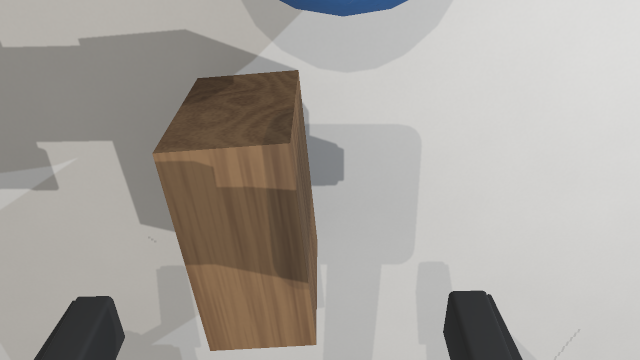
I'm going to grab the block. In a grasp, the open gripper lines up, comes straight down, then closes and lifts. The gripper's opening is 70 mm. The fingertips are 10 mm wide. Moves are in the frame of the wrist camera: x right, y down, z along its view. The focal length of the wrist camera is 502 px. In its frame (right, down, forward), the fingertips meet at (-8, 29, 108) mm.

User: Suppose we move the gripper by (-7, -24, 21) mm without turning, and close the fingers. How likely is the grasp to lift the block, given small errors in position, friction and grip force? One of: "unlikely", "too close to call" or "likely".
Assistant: likely

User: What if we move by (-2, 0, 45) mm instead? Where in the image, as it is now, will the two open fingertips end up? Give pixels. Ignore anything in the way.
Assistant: (172, 276) and (401, 273)

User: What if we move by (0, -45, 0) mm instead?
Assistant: (120, 109) and (445, 103)
